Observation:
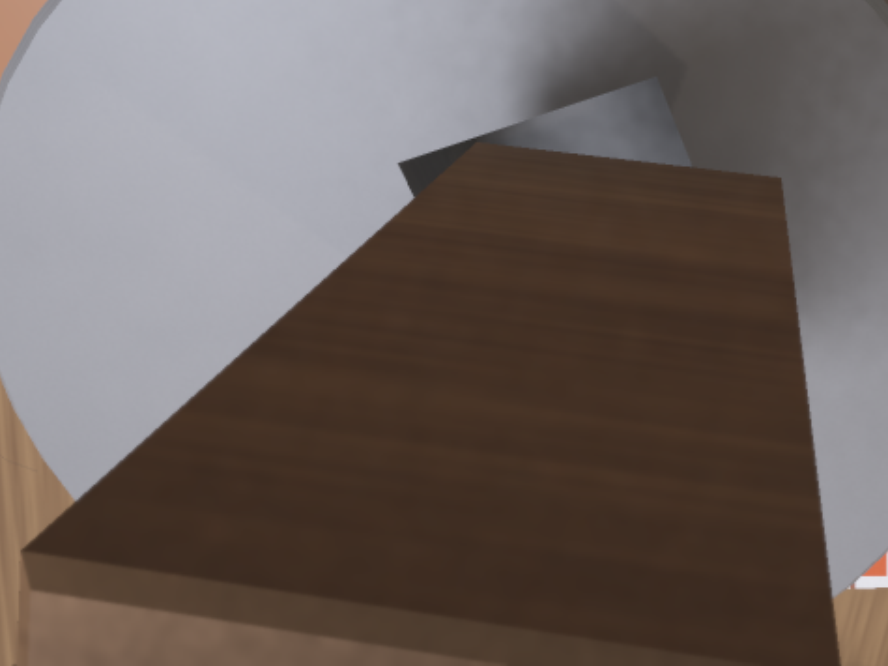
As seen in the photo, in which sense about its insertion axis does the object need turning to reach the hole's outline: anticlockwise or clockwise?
anticlockwise

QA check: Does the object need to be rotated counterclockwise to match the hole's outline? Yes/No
Yes

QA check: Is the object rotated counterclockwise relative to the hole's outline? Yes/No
No

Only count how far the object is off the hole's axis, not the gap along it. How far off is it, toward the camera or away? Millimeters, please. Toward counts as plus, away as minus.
+2 mm

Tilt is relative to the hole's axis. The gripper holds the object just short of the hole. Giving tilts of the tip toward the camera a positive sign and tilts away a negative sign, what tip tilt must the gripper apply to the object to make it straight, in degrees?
+16°

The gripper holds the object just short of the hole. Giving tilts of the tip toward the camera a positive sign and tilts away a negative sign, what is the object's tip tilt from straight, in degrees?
-16°

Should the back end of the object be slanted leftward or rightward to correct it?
It should be slanted rightward.

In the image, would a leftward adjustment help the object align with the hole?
Yes

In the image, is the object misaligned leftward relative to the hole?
No
